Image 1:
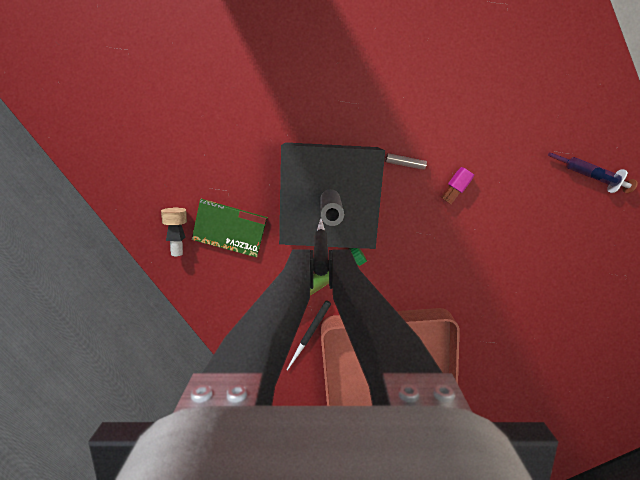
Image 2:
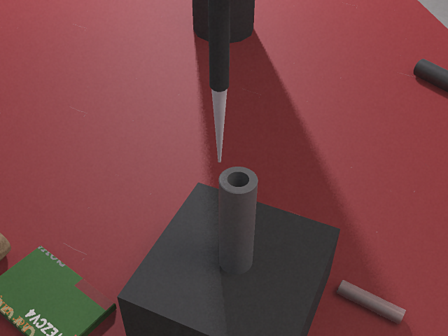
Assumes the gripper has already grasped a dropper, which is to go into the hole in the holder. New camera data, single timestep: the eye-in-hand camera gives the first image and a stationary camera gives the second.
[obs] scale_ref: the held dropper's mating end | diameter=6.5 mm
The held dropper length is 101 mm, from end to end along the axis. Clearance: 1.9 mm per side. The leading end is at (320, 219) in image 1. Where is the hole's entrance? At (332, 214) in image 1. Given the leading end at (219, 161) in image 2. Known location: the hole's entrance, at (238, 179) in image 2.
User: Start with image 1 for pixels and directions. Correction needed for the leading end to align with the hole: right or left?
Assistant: right
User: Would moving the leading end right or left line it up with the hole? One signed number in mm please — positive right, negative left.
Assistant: 8.9
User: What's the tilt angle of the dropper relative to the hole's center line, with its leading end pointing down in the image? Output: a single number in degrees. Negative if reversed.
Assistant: 0
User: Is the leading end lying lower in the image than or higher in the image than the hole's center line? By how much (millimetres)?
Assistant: 1.4 mm lower
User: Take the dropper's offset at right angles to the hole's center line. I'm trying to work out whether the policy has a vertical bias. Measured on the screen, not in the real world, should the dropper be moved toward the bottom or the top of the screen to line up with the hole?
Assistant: Top
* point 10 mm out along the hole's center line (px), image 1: (332, 217)
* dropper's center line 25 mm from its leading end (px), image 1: (320, 228)
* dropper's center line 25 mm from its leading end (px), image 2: (219, 118)
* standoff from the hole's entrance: 9.3 mm
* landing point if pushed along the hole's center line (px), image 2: (219, 176)
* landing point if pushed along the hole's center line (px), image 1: (320, 216)
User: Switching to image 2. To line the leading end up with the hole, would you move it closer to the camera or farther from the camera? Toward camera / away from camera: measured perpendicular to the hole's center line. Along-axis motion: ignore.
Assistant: closer
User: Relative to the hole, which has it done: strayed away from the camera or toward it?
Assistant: away
